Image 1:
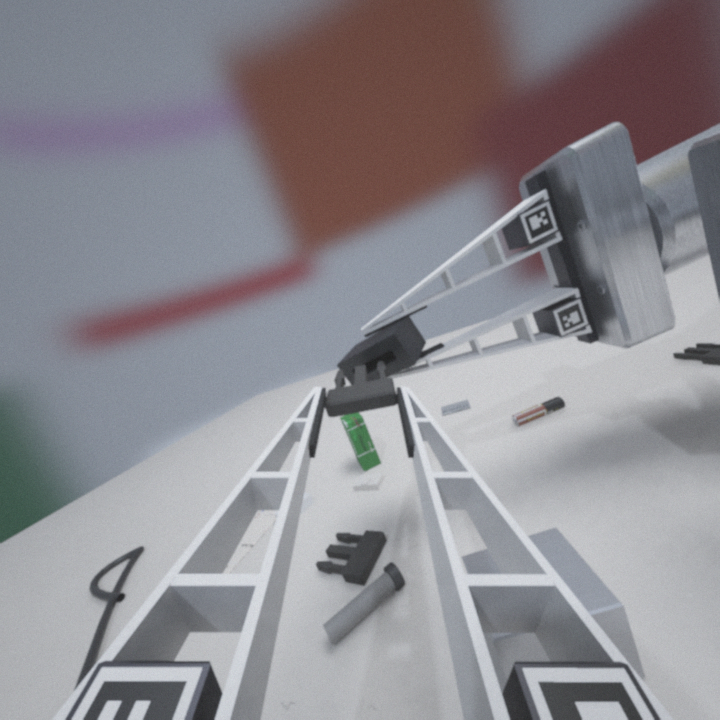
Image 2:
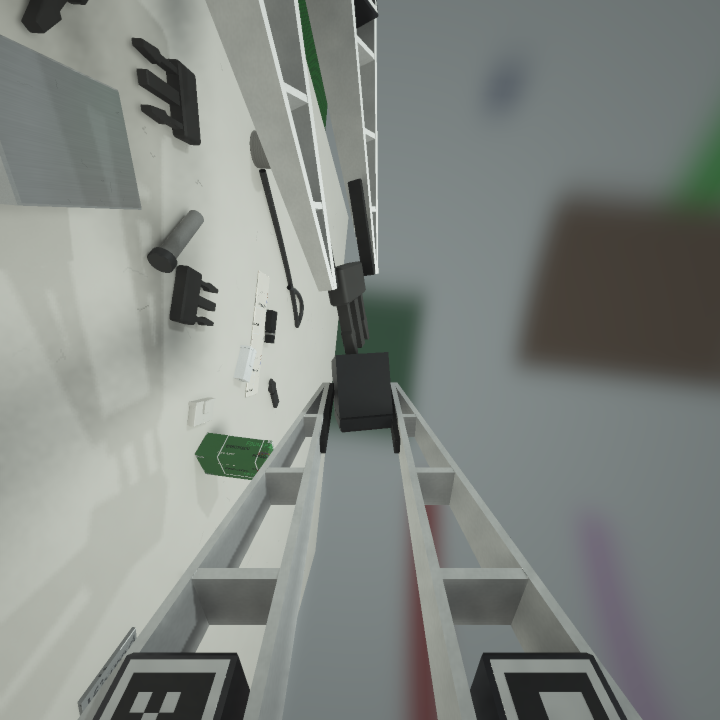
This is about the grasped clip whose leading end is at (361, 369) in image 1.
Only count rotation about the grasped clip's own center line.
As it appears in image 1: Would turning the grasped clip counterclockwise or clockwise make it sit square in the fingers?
Clockwise
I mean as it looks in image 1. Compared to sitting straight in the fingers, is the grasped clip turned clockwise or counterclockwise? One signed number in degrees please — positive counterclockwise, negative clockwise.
13
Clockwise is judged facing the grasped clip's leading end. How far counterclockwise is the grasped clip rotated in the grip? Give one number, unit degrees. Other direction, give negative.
-13
